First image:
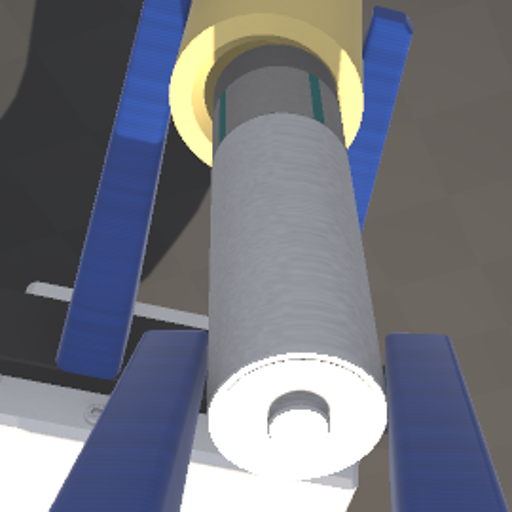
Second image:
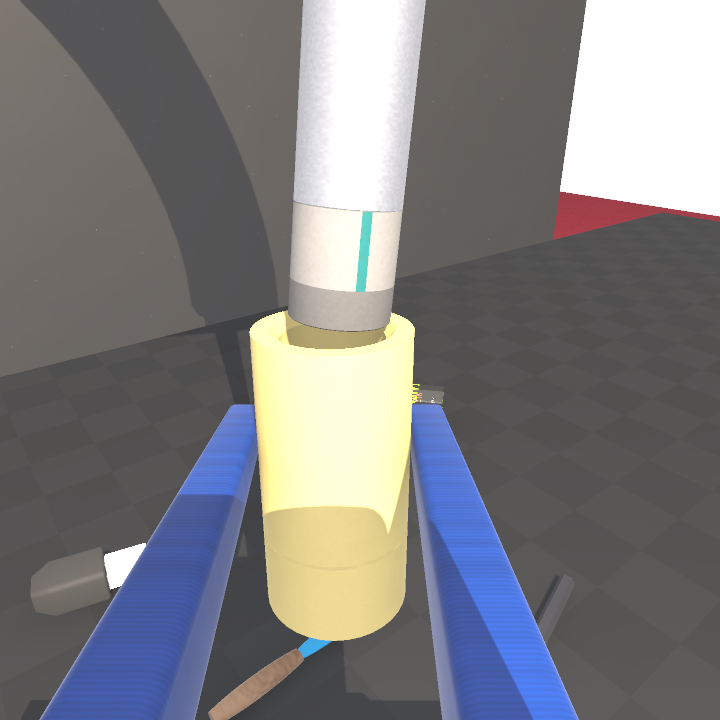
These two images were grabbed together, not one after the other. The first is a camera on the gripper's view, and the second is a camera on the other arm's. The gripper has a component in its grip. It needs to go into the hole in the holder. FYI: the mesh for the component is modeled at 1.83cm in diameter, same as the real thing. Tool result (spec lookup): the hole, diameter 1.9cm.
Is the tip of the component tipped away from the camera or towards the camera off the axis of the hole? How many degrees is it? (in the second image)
towards, 1 deg
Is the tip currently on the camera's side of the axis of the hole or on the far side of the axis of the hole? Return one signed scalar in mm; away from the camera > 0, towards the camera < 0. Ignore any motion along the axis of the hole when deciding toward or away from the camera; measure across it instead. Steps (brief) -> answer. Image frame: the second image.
The second image: tip at (339, 317), hole at (332, 327)
The first image: tip at (275, 99), hole at (266, 103)
Let g be the gap along the axis, d the offset away from the second image's camera, and s the offset to the right in the second image
s ≈ 1.2 mm
In the second image it looks 1.8 mm out along the axis: 0.95 g + 0.3 d = 1.8
In the first image it looks -0.7 mm out along the axis: 0.5 g - 0.87 d + 0.05 s = -0.7
Solving: g = 1.4 mm, d = 1.7 mm
So: +1.7
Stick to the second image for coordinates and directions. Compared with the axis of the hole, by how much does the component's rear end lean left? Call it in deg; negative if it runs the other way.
-5
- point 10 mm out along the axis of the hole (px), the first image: (261, 138)
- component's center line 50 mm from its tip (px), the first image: (291, 322)
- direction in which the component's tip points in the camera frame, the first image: [-0.07, -0.60, 0.80]
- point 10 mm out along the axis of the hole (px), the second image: (331, 271)
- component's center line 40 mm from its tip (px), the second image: (358, 69)
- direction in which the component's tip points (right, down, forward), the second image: [-0.09, 0.94, 0.34]
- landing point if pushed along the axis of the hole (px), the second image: (339, 324)
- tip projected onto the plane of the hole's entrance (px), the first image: (276, 94)
